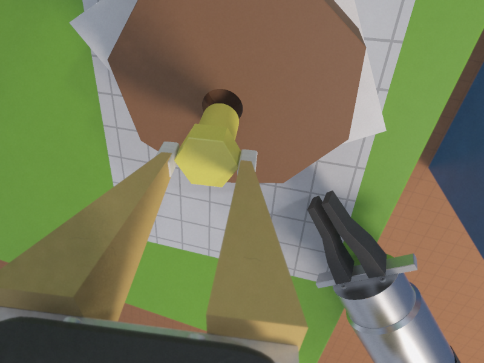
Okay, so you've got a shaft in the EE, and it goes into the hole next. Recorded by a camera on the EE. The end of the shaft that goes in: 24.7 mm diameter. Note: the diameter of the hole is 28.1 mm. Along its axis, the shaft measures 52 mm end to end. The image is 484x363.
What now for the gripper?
Tilt the shaft's tail end 6.8° away from the viewer, pivoting on its leading end. Move the shaft 1 mm to the left and 4 mm toward the viewer. Then push it straight in.

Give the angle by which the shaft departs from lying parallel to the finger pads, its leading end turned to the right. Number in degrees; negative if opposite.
0.0

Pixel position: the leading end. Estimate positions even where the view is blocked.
(221, 119)

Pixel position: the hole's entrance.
(222, 107)

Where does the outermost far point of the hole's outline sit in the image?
(218, 123)

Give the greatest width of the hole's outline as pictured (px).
42 px

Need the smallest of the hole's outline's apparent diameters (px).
35 px

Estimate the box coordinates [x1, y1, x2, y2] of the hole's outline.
[202, 88, 242, 124]

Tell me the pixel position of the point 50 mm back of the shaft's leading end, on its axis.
(206, 162)

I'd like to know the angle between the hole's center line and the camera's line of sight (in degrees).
34.0°

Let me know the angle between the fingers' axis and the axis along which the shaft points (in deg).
0.0°

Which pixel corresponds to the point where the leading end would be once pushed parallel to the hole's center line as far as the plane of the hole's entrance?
(222, 112)
